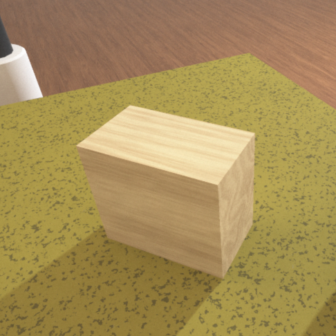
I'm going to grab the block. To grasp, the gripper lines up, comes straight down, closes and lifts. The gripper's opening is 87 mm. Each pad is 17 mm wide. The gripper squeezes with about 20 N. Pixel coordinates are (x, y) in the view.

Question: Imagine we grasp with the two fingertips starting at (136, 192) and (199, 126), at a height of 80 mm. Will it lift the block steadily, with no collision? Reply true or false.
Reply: true
